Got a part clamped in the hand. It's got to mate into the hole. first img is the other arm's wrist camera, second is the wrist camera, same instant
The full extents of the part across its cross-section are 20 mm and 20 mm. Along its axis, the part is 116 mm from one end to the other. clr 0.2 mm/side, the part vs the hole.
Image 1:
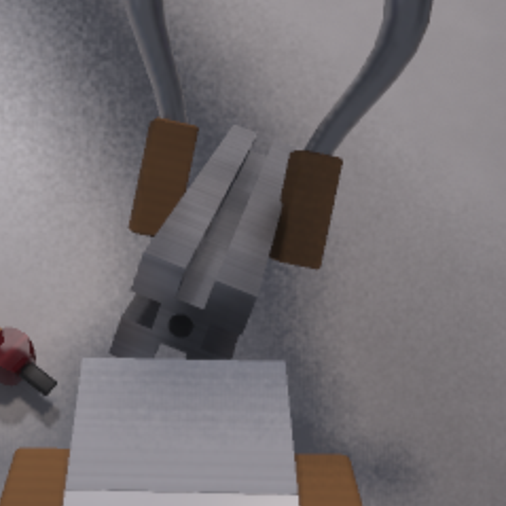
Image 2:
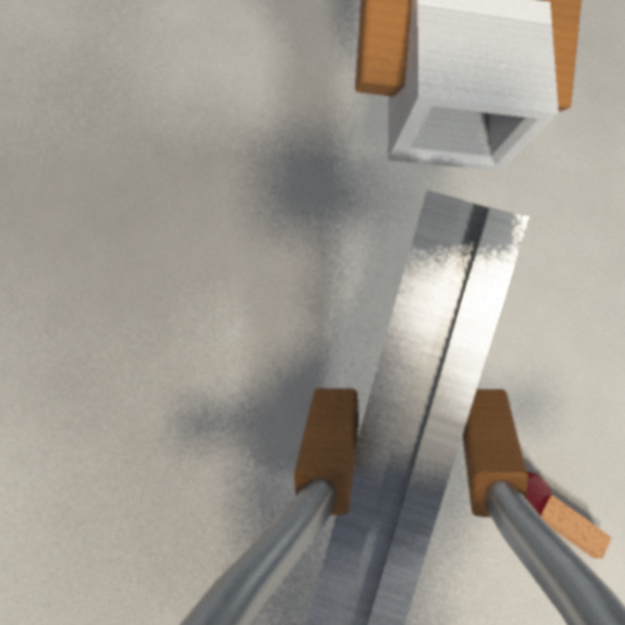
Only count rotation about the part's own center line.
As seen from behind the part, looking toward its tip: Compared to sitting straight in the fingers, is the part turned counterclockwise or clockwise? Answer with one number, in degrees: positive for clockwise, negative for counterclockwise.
-5
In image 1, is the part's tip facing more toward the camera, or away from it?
toward
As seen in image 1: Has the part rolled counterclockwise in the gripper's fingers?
no
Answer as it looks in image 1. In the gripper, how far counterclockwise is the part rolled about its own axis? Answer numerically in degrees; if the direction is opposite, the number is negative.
-5
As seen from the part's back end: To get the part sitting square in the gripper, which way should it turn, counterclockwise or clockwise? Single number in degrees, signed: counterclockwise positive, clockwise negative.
-5
